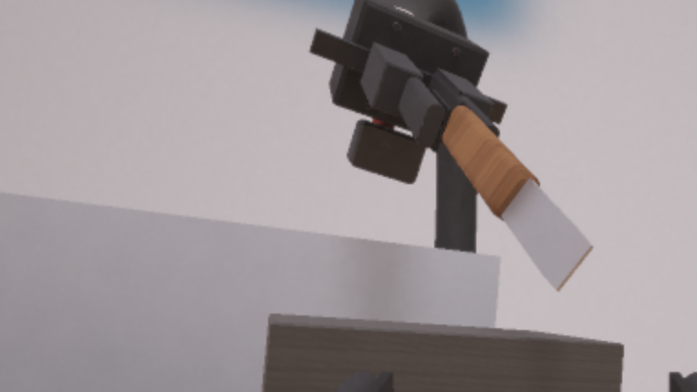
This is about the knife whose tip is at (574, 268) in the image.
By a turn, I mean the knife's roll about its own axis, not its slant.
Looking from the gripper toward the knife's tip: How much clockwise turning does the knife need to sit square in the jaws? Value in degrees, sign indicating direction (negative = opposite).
15
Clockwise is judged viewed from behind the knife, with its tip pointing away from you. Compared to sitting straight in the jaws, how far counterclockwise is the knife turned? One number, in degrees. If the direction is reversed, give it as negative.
15
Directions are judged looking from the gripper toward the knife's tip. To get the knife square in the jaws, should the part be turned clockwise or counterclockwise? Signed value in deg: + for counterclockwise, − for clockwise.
-15
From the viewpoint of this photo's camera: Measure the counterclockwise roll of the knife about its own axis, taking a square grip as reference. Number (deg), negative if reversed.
-15
